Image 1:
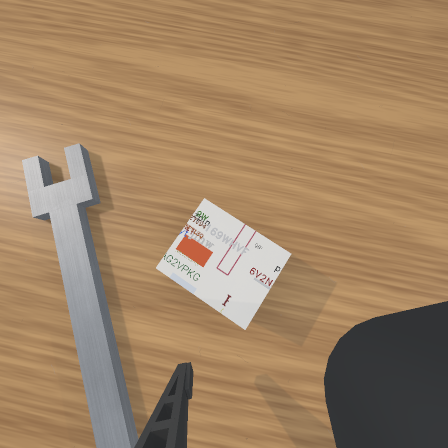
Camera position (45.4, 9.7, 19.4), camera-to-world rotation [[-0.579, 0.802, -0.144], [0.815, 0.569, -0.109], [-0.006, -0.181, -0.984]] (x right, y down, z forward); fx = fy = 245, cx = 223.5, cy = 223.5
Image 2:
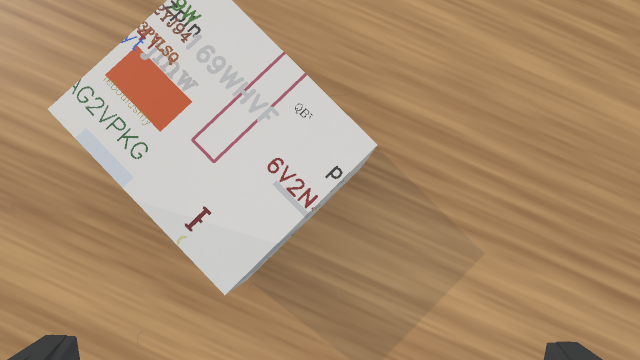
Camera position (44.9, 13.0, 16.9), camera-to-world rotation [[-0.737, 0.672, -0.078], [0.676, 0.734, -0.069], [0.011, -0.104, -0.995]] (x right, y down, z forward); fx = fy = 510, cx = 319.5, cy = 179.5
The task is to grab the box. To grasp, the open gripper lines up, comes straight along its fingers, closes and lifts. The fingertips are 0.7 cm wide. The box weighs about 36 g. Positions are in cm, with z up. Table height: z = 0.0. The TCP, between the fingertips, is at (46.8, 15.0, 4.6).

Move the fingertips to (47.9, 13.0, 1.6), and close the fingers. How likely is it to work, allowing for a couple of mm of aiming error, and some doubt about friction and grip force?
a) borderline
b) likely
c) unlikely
c

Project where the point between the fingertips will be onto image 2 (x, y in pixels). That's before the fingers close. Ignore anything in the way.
(240, 299)

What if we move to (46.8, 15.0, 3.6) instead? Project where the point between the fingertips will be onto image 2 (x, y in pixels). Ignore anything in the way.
(312, 341)

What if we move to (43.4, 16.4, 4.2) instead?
(451, 292)

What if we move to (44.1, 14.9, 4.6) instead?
(391, 267)

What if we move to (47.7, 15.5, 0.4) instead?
(301, 350)

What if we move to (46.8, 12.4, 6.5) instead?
(225, 274)
